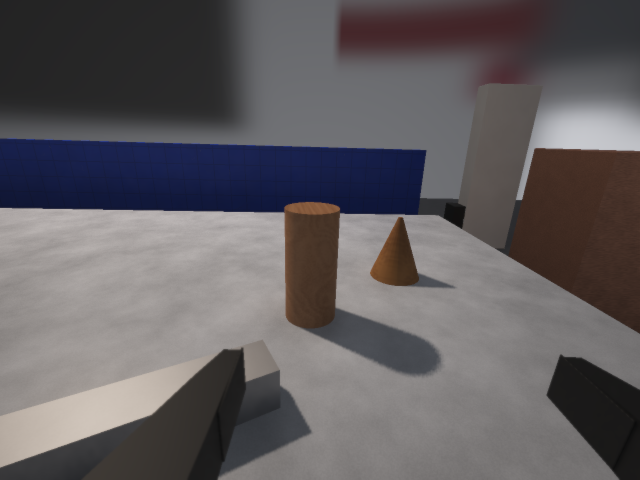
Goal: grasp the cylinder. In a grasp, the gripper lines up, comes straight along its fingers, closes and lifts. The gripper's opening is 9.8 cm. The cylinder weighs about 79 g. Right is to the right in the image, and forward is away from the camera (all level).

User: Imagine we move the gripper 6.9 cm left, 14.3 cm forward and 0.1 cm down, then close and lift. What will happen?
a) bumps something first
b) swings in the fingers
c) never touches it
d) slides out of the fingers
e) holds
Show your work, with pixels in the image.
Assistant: Open fingertips: [198, 231] and [326, 235]
Their height above the table: 7.4 cm
Way in: a finger hits the cylinder at [327, 229].
Answer: a

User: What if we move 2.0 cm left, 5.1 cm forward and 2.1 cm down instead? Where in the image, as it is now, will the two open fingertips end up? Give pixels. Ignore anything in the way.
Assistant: [231, 327] and [427, 332]

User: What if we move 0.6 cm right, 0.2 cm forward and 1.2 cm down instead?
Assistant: [265, 394] and [557, 401]
